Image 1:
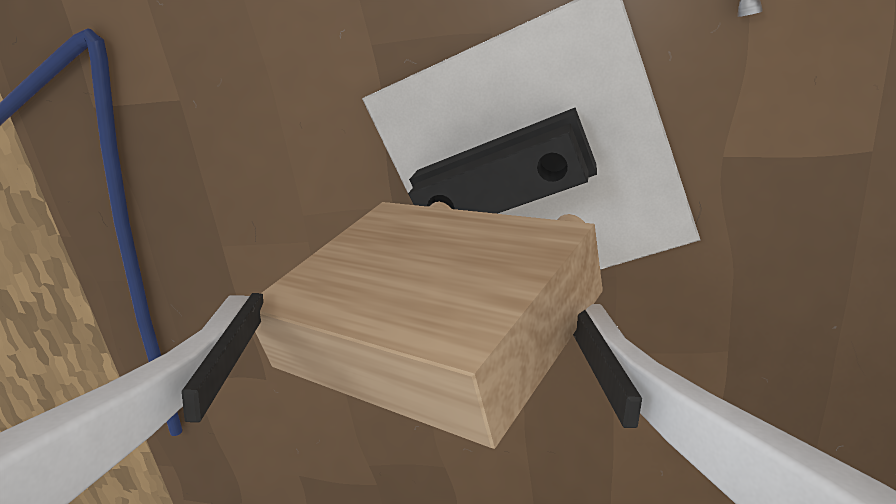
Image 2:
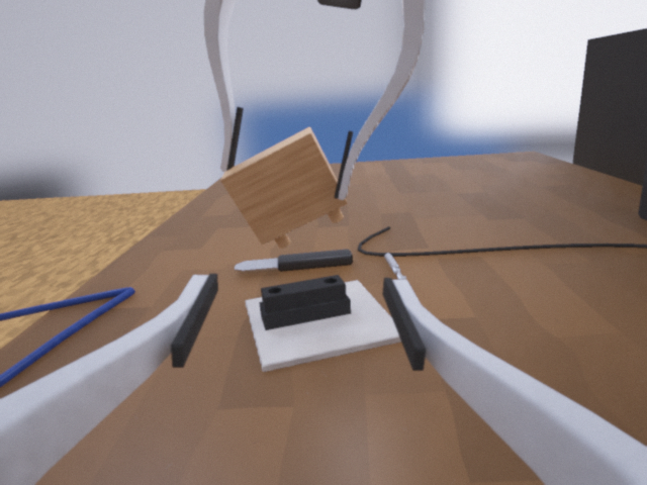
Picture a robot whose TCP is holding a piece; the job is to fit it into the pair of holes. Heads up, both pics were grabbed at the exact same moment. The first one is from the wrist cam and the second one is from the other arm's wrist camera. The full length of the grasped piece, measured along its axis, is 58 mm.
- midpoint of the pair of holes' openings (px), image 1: [494, 188]
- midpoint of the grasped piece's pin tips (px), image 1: [504, 221]
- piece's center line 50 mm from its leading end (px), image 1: [380, 344]
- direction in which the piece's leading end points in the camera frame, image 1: [0.55, -0.52, 0.65]
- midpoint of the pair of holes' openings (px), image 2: [303, 285]
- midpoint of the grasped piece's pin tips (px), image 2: [311, 232]
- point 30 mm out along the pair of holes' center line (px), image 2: [299, 242]
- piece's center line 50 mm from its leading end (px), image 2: [272, 164]
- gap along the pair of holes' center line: 35 mm
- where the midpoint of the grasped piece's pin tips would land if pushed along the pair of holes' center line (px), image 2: [315, 283]
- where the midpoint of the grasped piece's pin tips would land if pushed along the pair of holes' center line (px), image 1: [519, 177]
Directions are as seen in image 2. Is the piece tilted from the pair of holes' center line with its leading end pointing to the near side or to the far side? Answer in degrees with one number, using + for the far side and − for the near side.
7
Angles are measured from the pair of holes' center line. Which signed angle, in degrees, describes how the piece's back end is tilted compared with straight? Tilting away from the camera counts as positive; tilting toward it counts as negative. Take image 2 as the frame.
-7°
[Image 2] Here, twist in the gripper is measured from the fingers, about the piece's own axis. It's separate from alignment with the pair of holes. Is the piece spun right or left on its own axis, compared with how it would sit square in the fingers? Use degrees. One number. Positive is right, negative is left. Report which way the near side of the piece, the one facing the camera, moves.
19
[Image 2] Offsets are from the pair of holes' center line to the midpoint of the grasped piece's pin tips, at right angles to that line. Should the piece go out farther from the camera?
No
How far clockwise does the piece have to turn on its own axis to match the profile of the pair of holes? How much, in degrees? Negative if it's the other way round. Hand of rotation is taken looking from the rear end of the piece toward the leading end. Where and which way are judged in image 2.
-15
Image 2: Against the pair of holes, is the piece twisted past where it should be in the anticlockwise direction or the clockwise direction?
clockwise
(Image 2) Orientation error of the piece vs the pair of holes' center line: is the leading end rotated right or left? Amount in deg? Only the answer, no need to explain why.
right, 24 deg
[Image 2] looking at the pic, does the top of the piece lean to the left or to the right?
left
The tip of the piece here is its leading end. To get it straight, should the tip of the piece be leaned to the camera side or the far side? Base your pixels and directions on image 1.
Lean it 18° to the far side.
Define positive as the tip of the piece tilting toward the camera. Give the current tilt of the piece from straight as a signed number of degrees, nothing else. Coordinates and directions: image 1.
18
